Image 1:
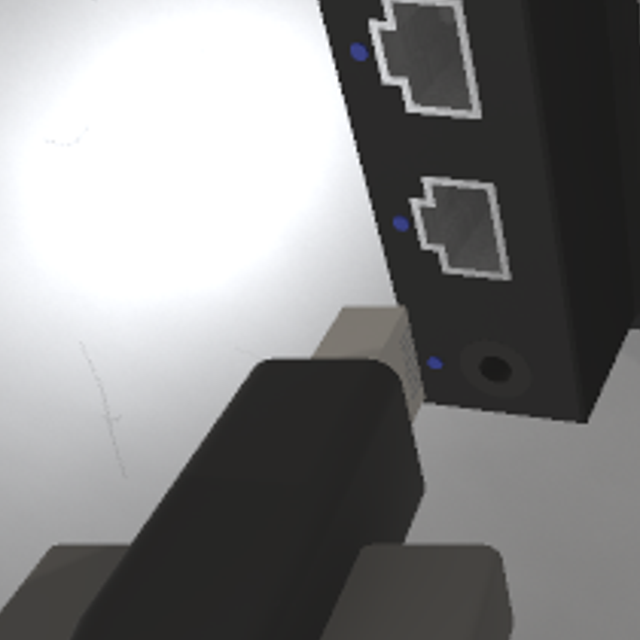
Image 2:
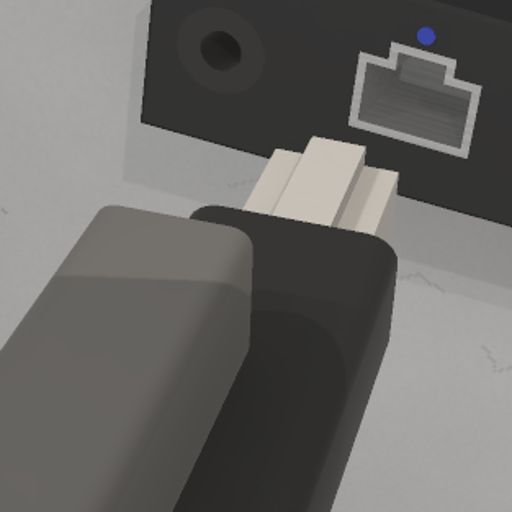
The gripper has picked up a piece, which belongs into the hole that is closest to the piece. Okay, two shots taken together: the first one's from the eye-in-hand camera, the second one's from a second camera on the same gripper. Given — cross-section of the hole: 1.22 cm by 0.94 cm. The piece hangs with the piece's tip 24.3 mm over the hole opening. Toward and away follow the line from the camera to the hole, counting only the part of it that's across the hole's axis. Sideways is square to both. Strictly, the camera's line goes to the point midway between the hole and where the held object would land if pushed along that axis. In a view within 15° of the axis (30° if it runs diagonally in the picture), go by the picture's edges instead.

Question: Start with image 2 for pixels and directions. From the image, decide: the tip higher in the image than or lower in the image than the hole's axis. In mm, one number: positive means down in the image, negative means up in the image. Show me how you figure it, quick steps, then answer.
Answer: Tip at (336, 187), hole at (414, 105)
Gap along the axis ≈ 24.3 mm
Pushed straight in, it lands at (413, 106)
Its miss has a component of 1.0 px down in the image
Scale that way ≈ 8.4 px/mm
Offset = 1.0 / 8.4 = 0.1 mm
Answer: 0.1
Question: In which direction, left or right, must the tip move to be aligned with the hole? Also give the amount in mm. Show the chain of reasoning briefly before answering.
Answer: Tip at (336, 187), hole at (414, 105)
Gap along the axis ≈ 24.3 mm
Pushed straight in, it lands at (413, 106)
Its miss has a component of 1.1 px left
Scale that way ≈ 8.61 px/mm
Offset = 1.1 / 8.61 = 0.1 mm
Answer: right, 0.1 mm
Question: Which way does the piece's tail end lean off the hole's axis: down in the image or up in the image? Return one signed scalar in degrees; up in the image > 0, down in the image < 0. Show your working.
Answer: Tip at (336, 187)
30 mm back along its center line: (239, 396)
If it were straight, that would be at (195, 333)
The difference has a component of 67.3 px down in the image
At about 11.4 px/mm, that's 67.3 / 11.4 = 5.9 mm
Its tail end leans asin(5.9 / 30) = 11° that way, so its tip points up in the image
Answer: -11
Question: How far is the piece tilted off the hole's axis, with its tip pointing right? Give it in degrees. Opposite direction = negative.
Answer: -4
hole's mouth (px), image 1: (467, 229)
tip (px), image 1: (385, 351)
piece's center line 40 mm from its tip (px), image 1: (246, 612)
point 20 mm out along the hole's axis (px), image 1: (400, 327)
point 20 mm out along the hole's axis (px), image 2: (352, 169)
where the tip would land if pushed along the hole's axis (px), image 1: (468, 230)
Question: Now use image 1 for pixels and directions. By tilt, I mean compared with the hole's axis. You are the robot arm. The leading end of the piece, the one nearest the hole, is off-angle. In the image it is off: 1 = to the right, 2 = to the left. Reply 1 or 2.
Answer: 2
